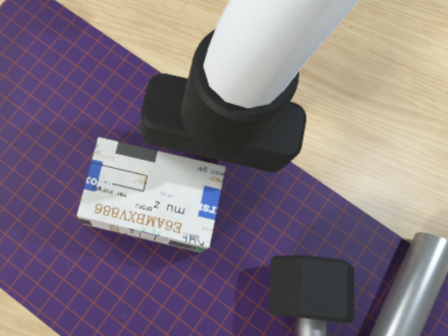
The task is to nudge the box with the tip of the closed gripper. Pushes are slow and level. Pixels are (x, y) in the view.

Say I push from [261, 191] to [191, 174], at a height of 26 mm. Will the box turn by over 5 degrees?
Yes.
